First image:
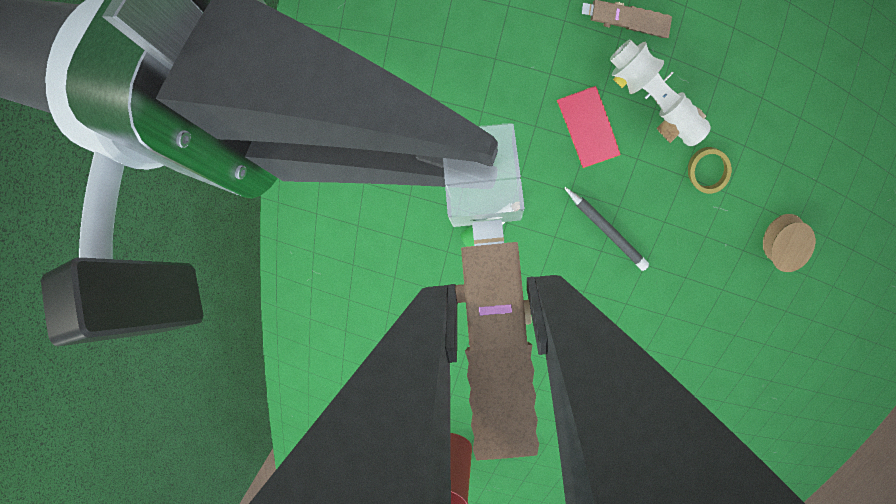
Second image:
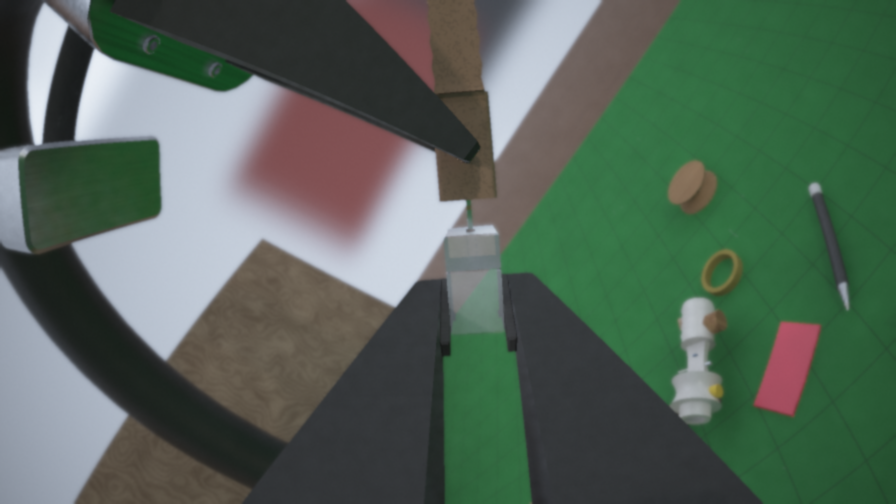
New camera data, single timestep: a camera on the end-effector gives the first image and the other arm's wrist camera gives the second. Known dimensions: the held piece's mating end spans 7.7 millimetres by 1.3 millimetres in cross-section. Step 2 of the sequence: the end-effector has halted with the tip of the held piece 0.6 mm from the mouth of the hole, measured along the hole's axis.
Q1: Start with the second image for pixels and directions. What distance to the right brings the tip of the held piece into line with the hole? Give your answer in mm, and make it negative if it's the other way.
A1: 0
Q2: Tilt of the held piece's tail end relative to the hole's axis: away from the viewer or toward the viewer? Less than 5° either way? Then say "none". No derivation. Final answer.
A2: none
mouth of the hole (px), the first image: (486, 219)
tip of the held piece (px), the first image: (487, 221)
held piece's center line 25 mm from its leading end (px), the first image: (495, 317)
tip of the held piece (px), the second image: (470, 227)
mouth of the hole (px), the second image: (470, 230)
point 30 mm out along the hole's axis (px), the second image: (460, 110)
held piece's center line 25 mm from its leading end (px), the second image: (462, 127)
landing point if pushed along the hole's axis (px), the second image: (470, 230)
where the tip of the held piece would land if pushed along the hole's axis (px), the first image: (486, 219)
